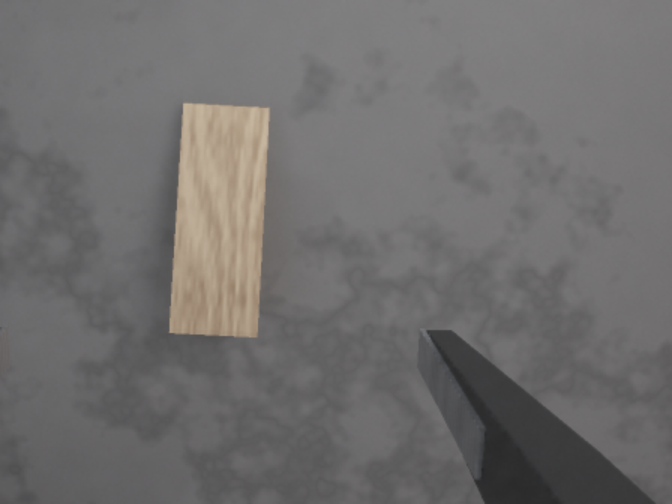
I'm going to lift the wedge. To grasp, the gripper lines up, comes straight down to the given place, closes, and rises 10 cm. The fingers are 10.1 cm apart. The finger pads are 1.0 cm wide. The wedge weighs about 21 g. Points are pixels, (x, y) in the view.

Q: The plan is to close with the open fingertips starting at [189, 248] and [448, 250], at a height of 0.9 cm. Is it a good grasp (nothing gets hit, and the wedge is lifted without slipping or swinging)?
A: No.
